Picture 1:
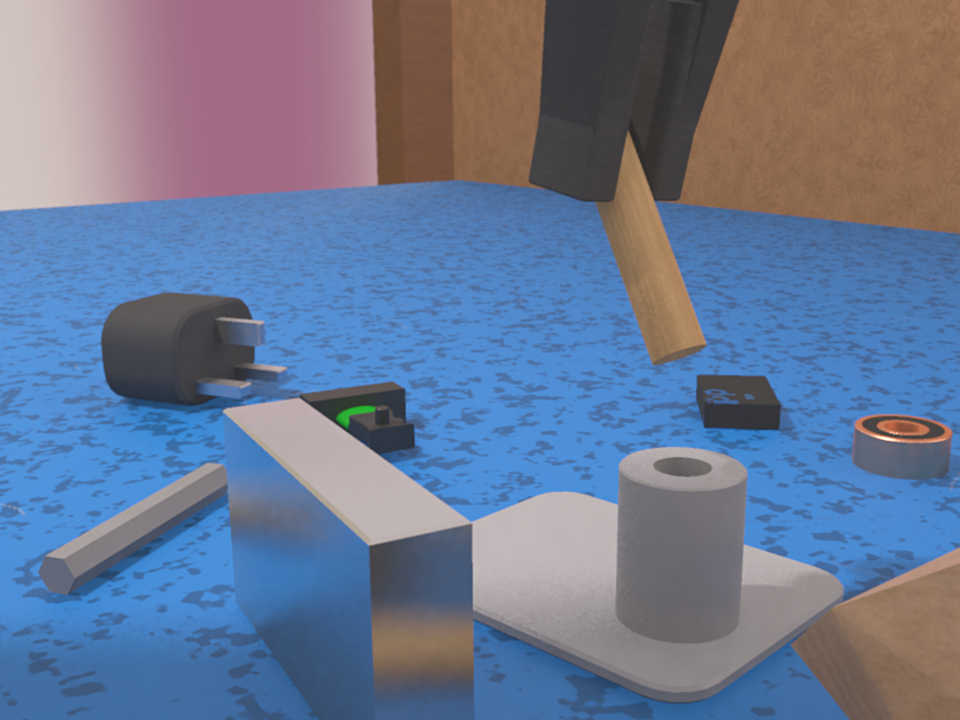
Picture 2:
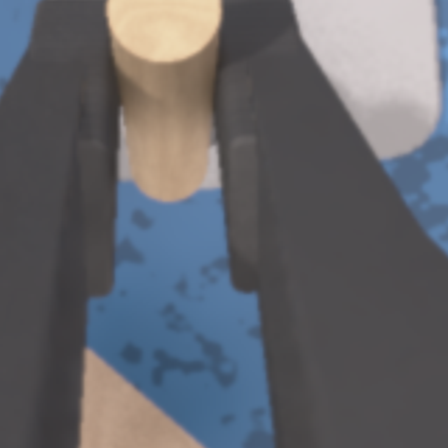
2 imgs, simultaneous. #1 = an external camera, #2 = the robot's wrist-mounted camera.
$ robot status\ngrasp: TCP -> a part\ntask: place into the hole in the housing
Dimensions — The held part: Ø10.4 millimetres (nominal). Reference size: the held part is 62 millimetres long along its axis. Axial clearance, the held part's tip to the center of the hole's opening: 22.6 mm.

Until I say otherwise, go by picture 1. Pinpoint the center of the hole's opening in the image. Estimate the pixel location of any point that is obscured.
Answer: [682, 466]
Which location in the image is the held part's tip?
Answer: [679, 354]
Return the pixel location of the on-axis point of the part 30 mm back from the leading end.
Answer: [626, 206]
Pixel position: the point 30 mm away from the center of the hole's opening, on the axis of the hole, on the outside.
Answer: [688, 312]
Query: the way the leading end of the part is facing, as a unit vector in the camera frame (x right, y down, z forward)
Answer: [0.30, 0.93, -0.20]
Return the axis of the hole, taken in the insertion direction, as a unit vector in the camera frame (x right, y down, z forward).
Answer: [0.01, 0.97, 0.24]
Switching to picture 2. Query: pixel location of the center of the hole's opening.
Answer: [198, 113]
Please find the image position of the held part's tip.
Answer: [168, 162]
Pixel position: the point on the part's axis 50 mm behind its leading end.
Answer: [165, 47]
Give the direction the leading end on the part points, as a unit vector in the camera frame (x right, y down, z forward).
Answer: [0.01, 0.32, 0.95]
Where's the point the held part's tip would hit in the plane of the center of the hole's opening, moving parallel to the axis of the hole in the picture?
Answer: [177, 118]
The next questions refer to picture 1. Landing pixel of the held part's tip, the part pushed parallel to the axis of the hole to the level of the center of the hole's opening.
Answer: [675, 471]
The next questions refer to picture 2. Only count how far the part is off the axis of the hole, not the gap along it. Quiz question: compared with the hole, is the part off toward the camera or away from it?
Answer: Away from it
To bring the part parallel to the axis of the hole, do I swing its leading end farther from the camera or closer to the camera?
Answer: closer
